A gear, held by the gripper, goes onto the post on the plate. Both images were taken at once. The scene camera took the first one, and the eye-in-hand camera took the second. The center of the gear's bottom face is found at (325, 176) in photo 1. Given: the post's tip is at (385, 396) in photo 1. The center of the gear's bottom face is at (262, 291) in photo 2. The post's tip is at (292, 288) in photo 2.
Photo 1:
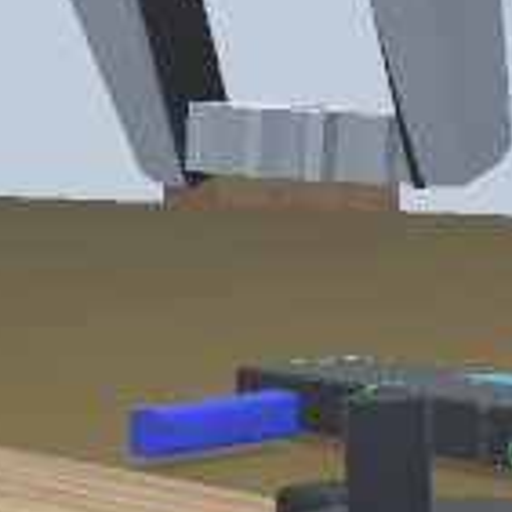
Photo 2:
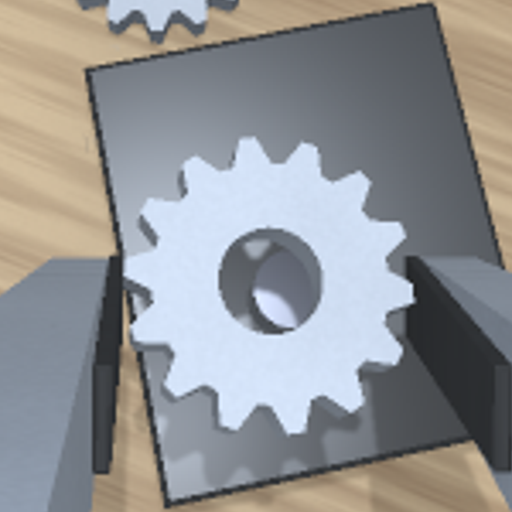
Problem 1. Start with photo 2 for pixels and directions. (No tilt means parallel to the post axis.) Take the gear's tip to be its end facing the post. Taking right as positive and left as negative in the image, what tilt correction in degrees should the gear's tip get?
4°

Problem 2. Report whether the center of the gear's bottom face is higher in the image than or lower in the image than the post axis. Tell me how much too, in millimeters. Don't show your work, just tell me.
2.6 mm lower
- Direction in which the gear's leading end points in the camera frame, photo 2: [-0.09, 0.37, 0.92]
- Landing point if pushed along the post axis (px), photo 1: (332, 397)
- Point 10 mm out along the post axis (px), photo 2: (299, 280)
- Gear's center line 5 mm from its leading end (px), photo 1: (328, 129)
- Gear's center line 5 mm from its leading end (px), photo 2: (268, 283)
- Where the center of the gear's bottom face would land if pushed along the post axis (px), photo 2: (249, 309)
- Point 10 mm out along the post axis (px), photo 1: (382, 305)
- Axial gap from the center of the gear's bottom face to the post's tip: 24.3 mm
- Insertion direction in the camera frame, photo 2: [-0.03, 0.31, 0.95]

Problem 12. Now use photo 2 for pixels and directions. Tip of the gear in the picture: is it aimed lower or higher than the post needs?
lower

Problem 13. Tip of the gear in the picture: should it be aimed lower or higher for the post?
higher

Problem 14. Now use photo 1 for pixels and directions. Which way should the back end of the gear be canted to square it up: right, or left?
It should be canted left.

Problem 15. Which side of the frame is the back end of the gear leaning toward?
Right
